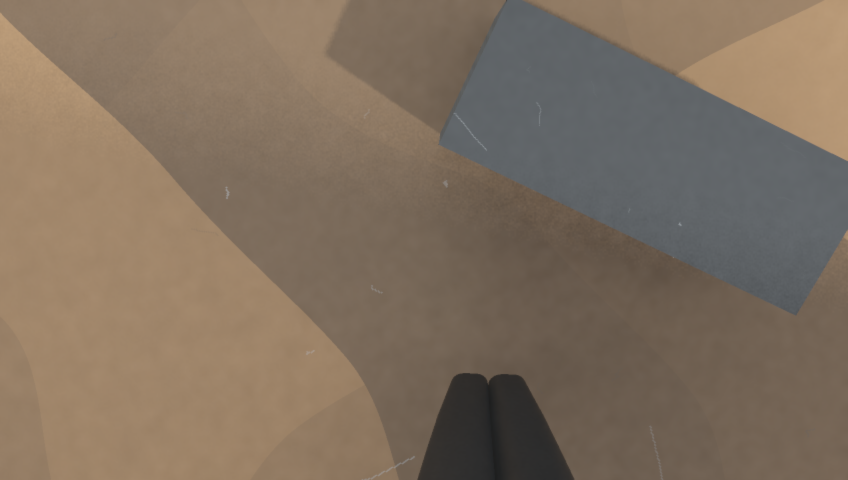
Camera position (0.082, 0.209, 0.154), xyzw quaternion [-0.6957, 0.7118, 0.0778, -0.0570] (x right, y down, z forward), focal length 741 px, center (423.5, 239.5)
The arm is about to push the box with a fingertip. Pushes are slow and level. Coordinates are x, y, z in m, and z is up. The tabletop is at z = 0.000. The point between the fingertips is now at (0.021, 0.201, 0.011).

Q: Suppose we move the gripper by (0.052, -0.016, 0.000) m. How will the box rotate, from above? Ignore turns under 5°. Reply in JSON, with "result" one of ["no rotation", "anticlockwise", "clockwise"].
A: {"result": "clockwise"}
